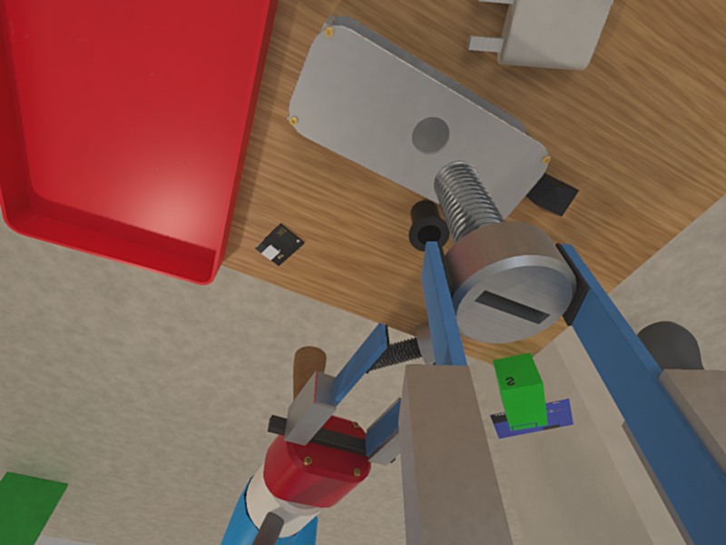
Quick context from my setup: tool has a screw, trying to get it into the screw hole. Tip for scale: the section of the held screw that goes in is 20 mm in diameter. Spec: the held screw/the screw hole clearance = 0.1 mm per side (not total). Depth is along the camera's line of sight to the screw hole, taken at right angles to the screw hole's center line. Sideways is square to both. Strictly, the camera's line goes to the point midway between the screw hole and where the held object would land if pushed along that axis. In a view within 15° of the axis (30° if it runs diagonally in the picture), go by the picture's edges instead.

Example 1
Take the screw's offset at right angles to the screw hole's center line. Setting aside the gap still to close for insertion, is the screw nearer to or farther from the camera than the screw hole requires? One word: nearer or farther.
farther
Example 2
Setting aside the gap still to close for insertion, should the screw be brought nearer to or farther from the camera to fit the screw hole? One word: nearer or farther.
nearer
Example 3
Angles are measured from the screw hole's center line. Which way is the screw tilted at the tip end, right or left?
Left
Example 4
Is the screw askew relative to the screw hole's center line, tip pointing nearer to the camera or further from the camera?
nearer
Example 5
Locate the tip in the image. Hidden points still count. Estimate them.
(455, 180)
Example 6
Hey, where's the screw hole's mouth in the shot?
(430, 136)
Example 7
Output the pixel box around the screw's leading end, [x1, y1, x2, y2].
[434, 161, 475, 198]
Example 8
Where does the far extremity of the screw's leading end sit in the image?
(460, 196)
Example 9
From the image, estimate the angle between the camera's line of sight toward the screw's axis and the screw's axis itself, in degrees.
33°
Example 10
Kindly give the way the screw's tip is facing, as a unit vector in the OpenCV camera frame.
[-0.05, -0.68, 0.73]
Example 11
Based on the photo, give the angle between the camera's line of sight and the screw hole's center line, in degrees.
21°
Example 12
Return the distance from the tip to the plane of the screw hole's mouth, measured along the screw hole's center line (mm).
49 mm
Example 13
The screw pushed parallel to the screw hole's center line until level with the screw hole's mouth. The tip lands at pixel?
(439, 141)
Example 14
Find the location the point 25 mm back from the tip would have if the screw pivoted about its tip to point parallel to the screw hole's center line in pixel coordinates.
(466, 208)
